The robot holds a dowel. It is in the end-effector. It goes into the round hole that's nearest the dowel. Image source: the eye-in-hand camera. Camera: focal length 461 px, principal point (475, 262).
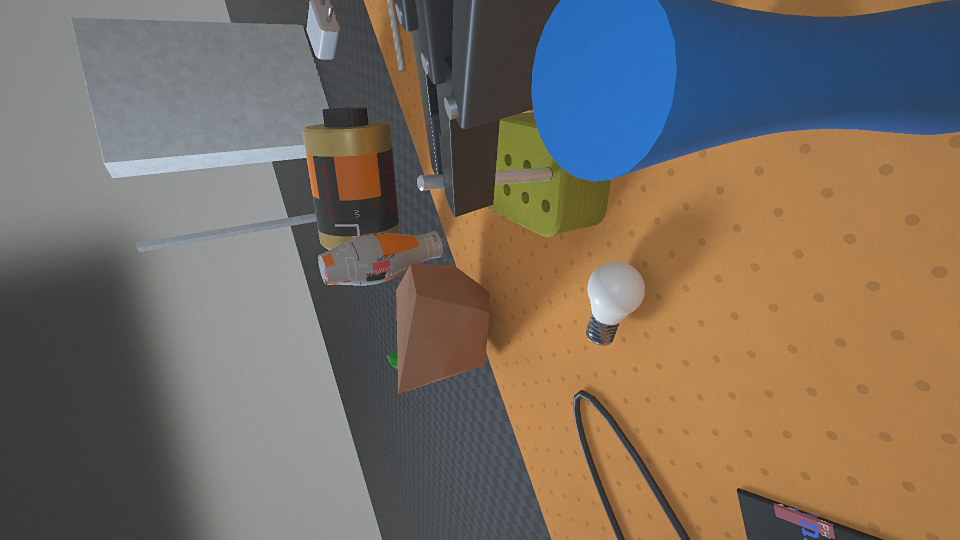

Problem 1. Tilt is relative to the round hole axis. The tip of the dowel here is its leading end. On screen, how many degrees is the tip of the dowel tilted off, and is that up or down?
4°, down
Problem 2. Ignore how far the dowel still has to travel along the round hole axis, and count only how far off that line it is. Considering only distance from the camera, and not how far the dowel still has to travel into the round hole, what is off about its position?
It is too close to the camera
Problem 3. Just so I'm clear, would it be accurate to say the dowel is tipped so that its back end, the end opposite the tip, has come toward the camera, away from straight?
No
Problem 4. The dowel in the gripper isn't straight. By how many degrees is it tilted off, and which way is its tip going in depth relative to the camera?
2°, tip toward the camera
